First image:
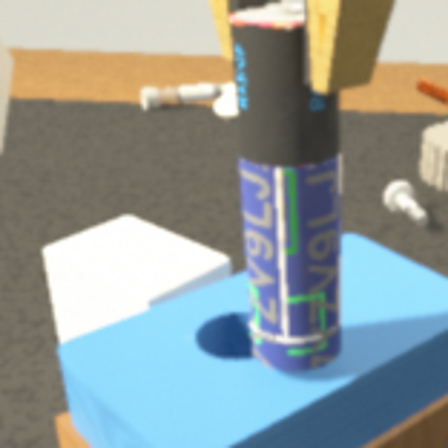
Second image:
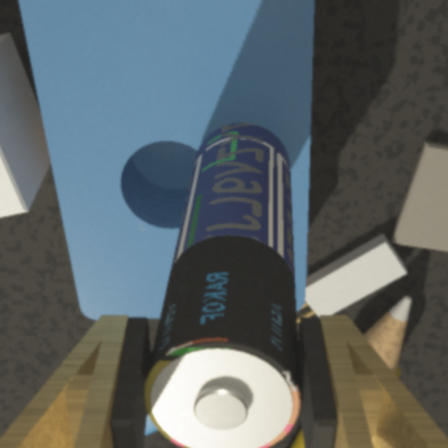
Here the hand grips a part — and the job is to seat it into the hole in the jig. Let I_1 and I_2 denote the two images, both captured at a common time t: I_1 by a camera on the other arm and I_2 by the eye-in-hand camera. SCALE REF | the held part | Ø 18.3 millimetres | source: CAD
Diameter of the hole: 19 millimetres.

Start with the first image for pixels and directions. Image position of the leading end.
(297, 348)
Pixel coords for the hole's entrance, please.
(239, 334)
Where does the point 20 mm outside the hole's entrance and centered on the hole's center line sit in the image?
(235, 251)
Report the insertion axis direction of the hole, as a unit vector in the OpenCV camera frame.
[-0.03, 0.87, 0.48]
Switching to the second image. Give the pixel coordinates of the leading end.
(242, 168)
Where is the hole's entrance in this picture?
(168, 186)
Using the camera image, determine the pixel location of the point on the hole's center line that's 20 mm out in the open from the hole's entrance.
(161, 237)
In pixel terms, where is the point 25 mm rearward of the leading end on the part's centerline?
(236, 233)
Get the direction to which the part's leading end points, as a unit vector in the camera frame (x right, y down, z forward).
[0.06, -0.59, 0.81]
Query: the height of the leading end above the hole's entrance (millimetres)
2.2
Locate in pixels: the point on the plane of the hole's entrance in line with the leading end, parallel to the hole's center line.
(242, 163)
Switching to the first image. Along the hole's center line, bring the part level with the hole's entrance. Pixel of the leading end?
(297, 357)
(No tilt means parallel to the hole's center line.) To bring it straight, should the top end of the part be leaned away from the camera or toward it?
Lean it 2.8 degrees toward the camera.
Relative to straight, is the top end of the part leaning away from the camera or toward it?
It leans 2.8 degrees away from the camera.
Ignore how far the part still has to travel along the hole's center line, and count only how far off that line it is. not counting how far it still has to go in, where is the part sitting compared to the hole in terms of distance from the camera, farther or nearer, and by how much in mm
nearer, 9.1 mm
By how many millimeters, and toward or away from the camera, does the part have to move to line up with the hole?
9.1 mm away from the camera.
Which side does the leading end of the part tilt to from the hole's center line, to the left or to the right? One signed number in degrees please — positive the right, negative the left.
1.8
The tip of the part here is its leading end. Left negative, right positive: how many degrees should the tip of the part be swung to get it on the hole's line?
-1.8°
